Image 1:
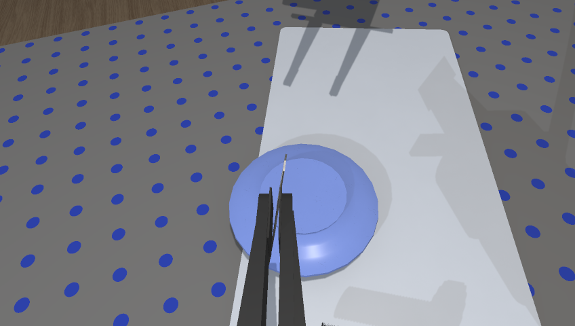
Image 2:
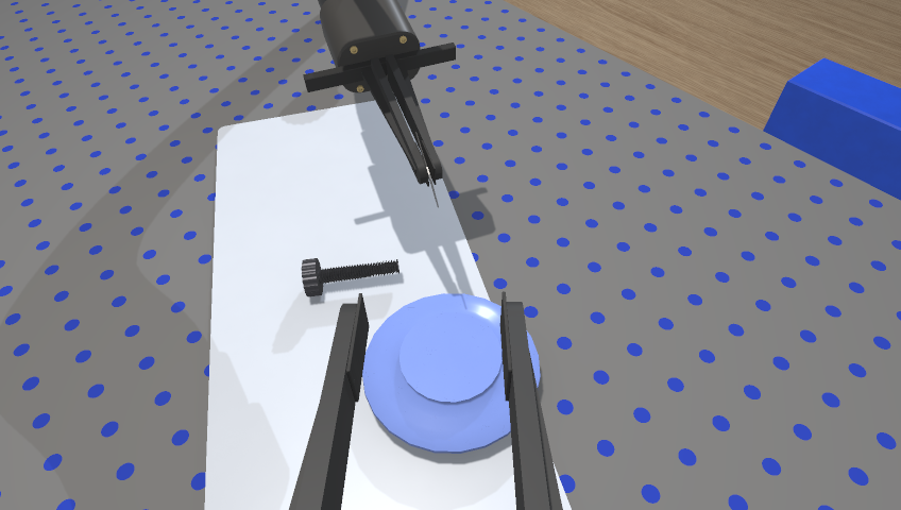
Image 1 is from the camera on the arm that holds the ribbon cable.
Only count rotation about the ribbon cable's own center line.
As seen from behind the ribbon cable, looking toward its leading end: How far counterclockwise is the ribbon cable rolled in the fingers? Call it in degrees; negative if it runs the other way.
-9

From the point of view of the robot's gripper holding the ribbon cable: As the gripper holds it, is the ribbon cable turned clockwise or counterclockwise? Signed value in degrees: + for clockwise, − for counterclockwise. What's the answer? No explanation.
9
